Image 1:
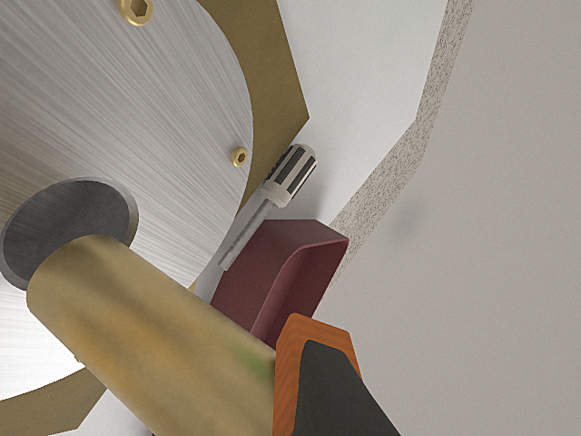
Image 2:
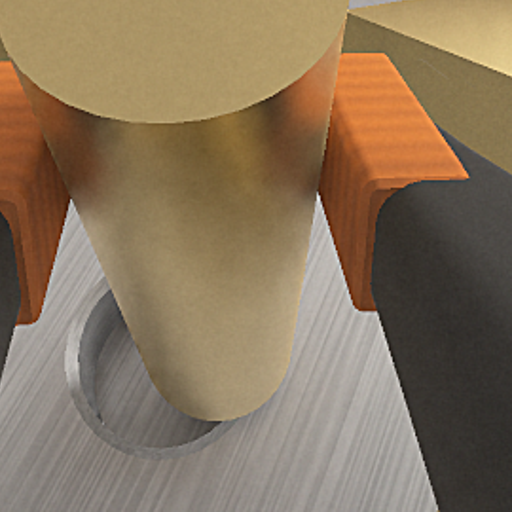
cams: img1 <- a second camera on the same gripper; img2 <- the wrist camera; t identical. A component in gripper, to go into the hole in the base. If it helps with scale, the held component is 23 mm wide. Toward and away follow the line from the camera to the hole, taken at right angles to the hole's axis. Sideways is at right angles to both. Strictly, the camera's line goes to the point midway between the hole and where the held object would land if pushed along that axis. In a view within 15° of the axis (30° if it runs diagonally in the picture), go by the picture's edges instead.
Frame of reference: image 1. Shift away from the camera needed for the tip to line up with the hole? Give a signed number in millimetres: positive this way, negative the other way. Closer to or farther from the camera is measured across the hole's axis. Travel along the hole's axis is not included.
-6.3
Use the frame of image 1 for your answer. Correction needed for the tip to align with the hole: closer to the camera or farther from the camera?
Closer
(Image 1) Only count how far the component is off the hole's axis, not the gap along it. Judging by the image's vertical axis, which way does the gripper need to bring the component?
Up
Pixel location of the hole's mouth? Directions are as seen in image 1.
[78, 237]
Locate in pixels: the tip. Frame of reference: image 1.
[82, 278]
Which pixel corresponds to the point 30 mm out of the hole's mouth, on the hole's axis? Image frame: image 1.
[159, 311]
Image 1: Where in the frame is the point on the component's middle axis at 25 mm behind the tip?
[153, 337]
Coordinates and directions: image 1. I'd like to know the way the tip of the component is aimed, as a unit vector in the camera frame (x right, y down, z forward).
[-0.83, -0.42, 0.38]
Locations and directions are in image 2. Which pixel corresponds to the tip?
[217, 338]
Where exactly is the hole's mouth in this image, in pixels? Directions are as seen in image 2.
[163, 347]
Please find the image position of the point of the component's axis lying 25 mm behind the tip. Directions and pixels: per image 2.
[209, 279]
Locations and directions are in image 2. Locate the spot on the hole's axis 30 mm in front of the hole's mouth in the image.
[151, 291]
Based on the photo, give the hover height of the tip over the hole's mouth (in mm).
4.7
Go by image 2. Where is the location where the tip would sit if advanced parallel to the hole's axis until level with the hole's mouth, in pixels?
[216, 345]
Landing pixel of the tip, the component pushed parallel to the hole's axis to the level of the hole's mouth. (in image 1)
[71, 267]
